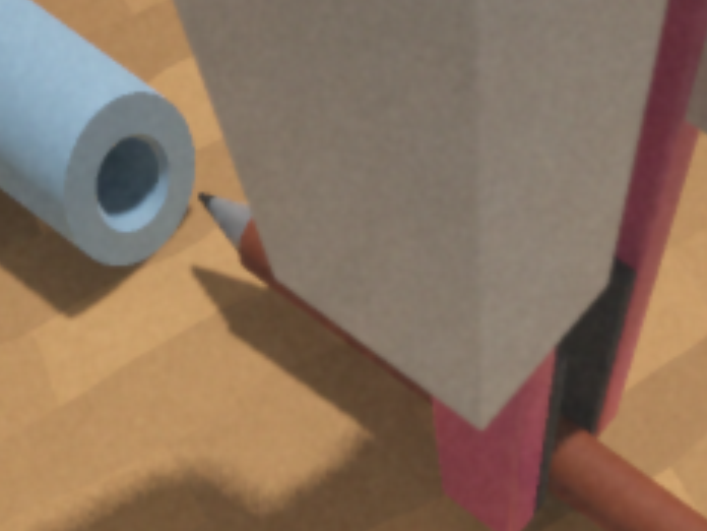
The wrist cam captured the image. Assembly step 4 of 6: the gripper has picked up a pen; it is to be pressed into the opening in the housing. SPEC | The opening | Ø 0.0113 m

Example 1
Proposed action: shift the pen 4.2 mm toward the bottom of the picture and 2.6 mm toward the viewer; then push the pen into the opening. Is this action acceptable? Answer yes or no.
Yes. It's already straight, so go ahead.

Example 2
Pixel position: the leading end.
(199, 195)

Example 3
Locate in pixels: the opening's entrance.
(133, 184)

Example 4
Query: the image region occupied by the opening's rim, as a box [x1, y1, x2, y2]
[101, 141, 164, 224]

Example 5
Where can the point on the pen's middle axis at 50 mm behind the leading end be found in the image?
(476, 395)

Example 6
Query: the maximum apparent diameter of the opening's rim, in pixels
84 px

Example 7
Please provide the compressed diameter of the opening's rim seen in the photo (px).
60 px

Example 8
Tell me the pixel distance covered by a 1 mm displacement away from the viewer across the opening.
5.5

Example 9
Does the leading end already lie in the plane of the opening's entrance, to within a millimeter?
no

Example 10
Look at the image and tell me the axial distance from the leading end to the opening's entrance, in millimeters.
7.9 mm

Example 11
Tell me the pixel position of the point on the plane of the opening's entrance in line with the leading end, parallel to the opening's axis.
(159, 165)

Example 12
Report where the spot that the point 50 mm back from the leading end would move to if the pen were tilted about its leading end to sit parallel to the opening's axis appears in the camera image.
(471, 396)
